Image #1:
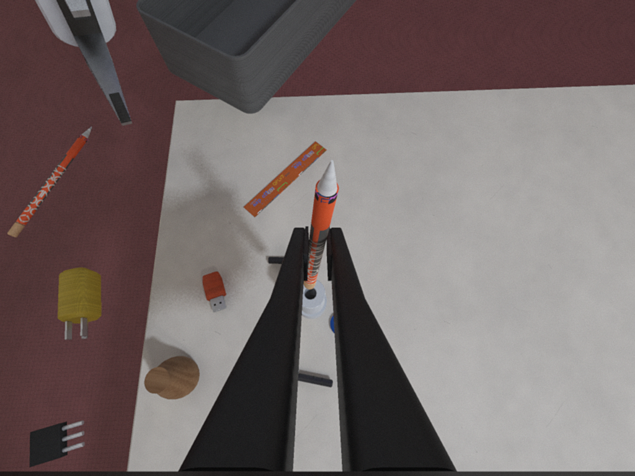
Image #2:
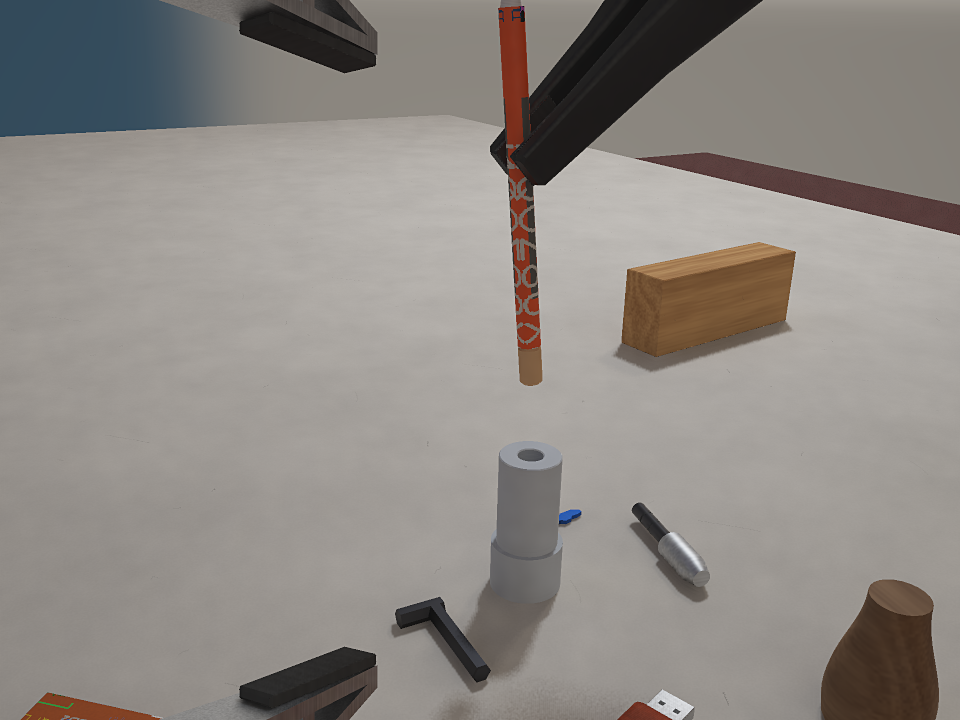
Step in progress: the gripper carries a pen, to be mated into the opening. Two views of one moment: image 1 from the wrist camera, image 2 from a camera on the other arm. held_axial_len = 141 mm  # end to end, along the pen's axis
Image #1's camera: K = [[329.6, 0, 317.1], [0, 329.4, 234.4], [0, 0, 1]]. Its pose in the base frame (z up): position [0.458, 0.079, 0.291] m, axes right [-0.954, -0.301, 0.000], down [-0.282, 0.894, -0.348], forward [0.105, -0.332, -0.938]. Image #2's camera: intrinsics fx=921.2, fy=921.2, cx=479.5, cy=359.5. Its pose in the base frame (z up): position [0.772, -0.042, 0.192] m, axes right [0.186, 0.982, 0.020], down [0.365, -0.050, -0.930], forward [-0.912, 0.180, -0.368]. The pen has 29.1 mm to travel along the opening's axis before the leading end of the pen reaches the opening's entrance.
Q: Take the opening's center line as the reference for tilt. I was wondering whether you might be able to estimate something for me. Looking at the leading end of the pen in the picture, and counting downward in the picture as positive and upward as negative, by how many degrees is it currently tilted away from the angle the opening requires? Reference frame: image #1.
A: +4°
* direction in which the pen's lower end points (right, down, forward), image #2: [0.07, 0.94, 0.33]
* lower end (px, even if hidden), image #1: (309, 283)
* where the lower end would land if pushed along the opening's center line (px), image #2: (528, 455)
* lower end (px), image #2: (531, 382)
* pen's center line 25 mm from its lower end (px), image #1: (311, 273)
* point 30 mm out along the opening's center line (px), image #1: (309, 285)
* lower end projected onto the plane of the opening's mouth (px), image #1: (310, 291)
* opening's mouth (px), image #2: (530, 454)
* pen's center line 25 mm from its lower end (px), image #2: (527, 315)
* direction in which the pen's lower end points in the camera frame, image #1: [-0.07, 0.40, 0.91]

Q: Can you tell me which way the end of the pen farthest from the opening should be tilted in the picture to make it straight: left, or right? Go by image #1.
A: Left

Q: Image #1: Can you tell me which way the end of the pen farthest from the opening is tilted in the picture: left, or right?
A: Right
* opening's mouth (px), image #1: (310, 293)
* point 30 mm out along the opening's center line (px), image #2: (534, 379)
